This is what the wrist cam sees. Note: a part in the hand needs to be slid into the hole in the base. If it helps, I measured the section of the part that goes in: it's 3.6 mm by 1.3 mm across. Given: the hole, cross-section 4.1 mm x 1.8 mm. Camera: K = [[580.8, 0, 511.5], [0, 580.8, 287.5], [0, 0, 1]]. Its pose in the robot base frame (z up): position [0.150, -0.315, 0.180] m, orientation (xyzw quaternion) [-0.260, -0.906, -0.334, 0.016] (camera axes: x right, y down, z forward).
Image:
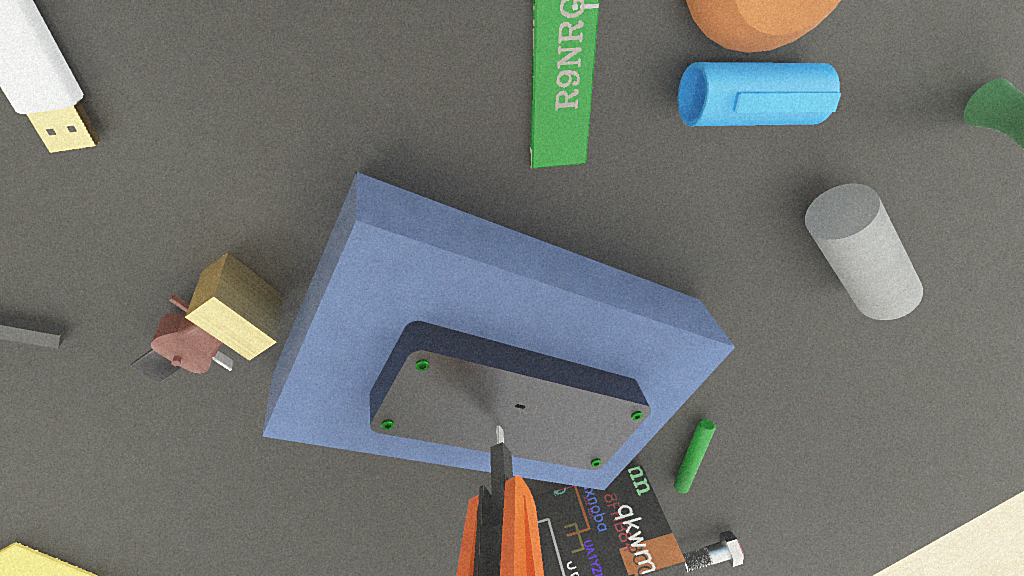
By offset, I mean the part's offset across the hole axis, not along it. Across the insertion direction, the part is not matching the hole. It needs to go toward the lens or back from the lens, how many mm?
Toward the lens, 8.1 mm.
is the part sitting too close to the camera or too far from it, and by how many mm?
too far from the camera, 8.1 mm
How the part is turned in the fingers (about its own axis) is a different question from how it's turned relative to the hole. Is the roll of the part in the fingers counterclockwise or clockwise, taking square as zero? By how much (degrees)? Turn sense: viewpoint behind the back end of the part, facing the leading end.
Unclear from this view: somewhere between 7° clockwise and 28° counterclockwise. A closer look or another angle would help.
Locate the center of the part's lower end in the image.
(499, 428)
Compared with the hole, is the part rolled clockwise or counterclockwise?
Clockwise
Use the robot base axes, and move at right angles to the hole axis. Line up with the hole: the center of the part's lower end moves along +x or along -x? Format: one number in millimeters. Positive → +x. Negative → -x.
-11.1
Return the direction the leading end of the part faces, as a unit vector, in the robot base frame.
[-0.09, 0.15, -0.98]
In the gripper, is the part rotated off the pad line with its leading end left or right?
Right
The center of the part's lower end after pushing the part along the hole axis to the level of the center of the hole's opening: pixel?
(499, 427)
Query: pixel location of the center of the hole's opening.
(520, 406)
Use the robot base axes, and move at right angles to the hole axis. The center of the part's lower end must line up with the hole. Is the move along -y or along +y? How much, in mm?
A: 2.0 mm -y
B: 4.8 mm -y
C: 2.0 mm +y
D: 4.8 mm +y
B
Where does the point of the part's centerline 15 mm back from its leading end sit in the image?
(501, 460)
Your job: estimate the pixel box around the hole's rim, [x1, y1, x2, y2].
[514, 404, 525, 408]
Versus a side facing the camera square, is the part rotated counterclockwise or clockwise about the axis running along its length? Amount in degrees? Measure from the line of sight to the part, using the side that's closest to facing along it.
Unclear from this view: somewhere between 7° counterclockwise and 42° counterclockwise. I'd look again from closer, or from another side.
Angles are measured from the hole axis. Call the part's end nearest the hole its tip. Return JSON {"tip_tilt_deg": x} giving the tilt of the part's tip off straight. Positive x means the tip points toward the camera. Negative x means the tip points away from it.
{"tip_tilt_deg": -7}
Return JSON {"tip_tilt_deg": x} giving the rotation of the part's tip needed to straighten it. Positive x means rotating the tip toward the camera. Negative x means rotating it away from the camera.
{"tip_tilt_deg": 7}
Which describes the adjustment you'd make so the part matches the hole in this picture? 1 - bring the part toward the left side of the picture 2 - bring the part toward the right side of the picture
2
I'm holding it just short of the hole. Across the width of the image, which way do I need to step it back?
To the right.
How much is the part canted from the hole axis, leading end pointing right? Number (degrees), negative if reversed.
+8
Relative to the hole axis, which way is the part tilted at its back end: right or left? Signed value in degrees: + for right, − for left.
-8
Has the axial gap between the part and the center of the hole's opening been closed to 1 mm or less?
Yes
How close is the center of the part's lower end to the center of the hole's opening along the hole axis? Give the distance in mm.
0.4 mm
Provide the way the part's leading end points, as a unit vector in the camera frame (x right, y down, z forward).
[-0.05, -0.53, 0.84]
